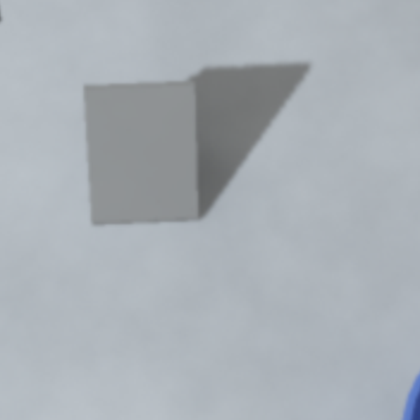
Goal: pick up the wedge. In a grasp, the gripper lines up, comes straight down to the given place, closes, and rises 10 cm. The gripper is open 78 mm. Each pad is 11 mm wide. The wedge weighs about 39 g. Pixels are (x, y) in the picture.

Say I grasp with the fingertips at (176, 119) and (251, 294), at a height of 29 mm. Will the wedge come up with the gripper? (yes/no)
no
